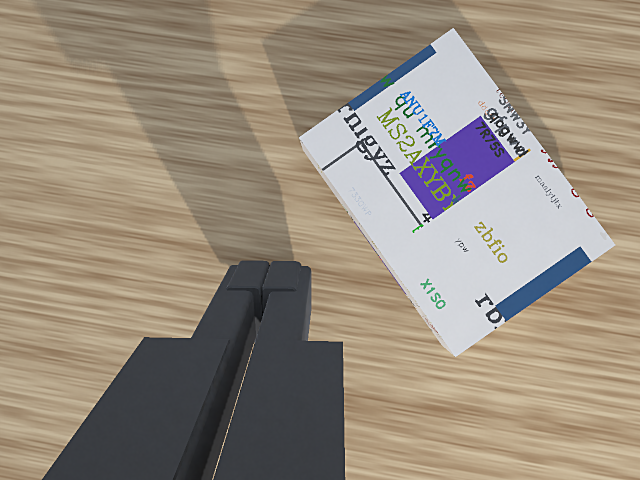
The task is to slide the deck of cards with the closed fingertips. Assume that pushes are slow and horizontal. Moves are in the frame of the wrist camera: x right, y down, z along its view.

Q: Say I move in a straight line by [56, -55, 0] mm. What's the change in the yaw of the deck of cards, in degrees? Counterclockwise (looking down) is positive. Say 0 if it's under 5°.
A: -40

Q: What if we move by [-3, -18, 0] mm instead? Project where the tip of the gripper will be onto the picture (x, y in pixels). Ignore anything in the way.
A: [264, 238]

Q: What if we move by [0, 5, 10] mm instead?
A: [274, 296]

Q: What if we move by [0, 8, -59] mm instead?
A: [242, 350]

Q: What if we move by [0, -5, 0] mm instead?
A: [271, 273]
